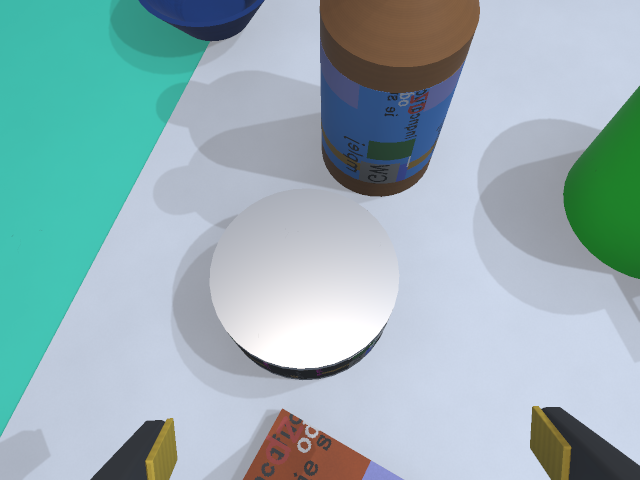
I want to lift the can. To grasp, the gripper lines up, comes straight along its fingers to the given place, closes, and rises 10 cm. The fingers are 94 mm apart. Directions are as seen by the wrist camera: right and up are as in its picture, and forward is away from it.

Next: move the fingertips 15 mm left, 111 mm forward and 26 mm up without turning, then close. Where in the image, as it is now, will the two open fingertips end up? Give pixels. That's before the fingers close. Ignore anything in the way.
[207, 295] and [404, 288]

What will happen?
It's held firmly, and lifts cleanly.
